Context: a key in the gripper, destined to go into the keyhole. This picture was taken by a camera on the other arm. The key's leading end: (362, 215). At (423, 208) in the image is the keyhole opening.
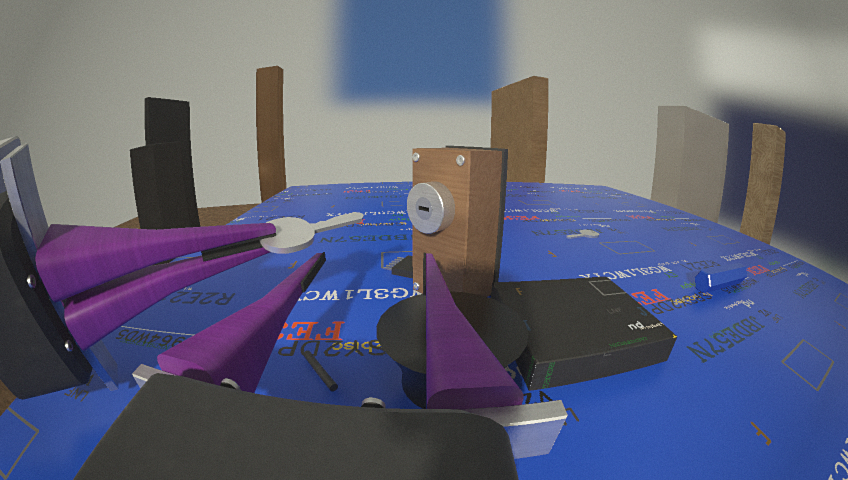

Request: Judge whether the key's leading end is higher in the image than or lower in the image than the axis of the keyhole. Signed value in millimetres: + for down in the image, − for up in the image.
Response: -3

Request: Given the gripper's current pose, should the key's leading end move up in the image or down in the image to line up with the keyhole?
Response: down
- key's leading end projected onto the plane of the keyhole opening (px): (415, 204)

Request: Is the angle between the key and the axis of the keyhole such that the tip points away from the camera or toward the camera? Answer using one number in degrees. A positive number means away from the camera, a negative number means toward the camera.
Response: -1.9
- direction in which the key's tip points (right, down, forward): [0.72, -0.24, 0.66]

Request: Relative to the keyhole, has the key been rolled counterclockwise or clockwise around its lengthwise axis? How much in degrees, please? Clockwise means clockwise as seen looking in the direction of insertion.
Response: 16.6° clockwise

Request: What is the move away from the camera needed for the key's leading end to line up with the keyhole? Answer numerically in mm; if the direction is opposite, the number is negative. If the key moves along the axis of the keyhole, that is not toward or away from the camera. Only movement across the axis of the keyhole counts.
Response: -6

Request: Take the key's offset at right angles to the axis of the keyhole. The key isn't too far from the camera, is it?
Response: Yes, it is.
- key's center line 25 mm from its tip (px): (320, 225)
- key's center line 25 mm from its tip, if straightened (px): (321, 224)
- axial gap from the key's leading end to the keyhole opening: 39 mm
